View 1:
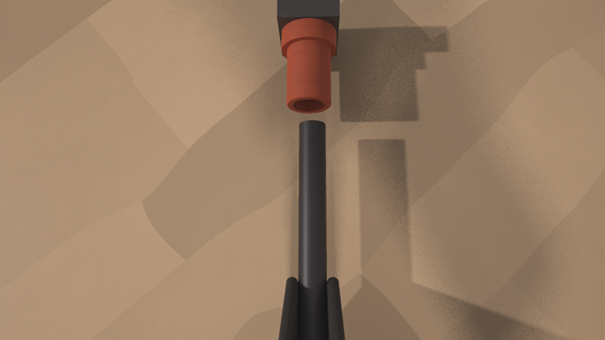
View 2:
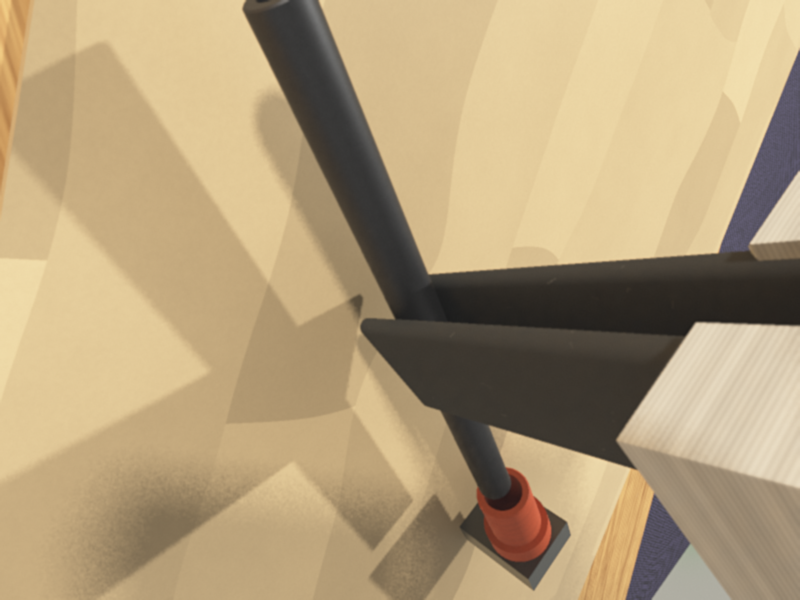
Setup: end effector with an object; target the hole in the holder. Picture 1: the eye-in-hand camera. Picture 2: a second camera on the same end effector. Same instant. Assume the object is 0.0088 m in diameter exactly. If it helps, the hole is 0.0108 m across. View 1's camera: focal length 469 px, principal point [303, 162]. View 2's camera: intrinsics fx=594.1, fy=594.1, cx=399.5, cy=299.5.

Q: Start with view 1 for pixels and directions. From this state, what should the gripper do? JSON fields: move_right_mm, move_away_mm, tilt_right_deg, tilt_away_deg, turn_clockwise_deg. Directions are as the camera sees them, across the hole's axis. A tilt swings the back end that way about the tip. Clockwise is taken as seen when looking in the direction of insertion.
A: {"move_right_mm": -1.1, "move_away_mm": -0.4, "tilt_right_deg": 0, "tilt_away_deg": 0, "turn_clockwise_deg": 0}
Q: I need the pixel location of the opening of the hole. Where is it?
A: [308, 105]
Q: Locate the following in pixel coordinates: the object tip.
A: [312, 124]
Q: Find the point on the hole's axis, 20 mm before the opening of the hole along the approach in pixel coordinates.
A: [309, 163]
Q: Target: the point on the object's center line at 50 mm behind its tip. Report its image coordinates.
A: [312, 281]
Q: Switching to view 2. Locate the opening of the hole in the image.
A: [502, 491]
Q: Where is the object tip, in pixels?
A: [494, 483]
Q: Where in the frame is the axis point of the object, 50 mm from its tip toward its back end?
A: [446, 376]
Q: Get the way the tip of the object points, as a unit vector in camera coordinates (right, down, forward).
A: [0.31, 0.66, 0.69]
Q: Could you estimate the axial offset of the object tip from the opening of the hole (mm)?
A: 6.7 mm
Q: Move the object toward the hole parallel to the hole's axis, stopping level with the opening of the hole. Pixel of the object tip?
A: [499, 494]
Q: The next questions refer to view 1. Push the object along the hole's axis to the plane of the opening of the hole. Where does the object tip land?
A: [312, 106]
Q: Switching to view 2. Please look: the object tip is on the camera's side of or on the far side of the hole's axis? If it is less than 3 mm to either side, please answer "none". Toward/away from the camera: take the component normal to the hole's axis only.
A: none
